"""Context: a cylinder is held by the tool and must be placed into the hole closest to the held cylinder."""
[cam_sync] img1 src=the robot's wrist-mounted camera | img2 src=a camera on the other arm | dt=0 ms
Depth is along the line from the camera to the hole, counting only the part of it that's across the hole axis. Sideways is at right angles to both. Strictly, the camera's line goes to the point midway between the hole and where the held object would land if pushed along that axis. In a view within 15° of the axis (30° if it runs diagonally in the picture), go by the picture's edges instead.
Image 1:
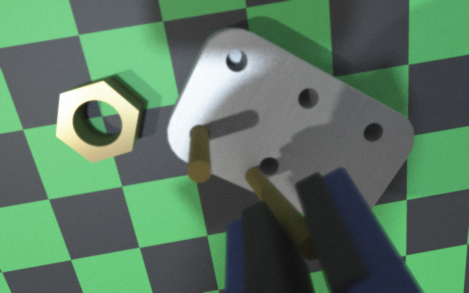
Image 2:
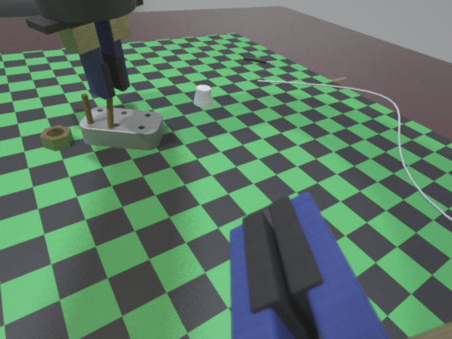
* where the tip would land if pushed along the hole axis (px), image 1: [253, 175]
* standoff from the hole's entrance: 0.6 mm
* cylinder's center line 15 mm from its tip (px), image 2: [110, 113]
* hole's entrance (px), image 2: [116, 125]
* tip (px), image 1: [253, 176]
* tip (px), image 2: [110, 126]
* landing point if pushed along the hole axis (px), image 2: [110, 127]
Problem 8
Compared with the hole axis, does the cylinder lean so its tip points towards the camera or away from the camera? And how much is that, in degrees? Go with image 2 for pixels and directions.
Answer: 6° towards
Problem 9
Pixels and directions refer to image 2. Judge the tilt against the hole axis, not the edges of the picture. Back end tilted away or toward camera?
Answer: away
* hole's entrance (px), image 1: [269, 166]
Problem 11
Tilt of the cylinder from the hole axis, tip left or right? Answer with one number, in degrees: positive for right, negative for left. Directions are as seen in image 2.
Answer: -7
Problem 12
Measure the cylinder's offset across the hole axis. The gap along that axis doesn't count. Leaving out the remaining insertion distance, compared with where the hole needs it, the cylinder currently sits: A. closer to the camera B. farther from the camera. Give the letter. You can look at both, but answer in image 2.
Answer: A
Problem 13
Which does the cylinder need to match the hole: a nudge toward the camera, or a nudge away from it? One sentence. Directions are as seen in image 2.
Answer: It needs a nudge away from the camera.
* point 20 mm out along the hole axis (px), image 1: [281, 192]
